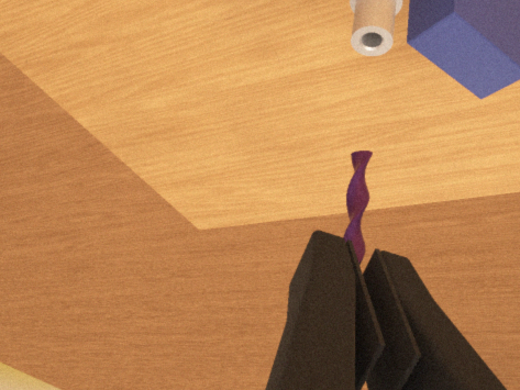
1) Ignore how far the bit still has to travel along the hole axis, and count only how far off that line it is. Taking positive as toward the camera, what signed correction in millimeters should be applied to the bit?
-1.8 mm
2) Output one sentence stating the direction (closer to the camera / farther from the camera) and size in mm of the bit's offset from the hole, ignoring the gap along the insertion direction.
The bit is 1.8 mm closer to the camera.
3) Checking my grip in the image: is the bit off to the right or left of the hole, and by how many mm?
Right, 0.6 mm
